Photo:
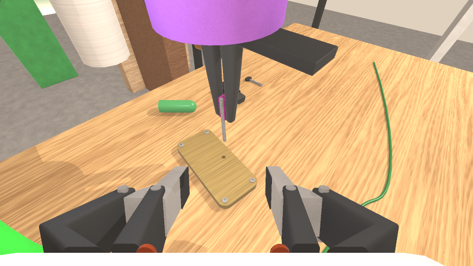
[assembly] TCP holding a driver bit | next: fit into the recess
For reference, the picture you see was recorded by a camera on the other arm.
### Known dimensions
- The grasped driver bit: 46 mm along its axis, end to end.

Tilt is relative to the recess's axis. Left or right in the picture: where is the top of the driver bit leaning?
Left

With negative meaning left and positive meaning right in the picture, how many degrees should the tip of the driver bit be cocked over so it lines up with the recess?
-3°

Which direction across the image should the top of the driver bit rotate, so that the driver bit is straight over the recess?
Right

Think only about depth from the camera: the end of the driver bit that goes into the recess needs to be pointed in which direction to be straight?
Away from the camera
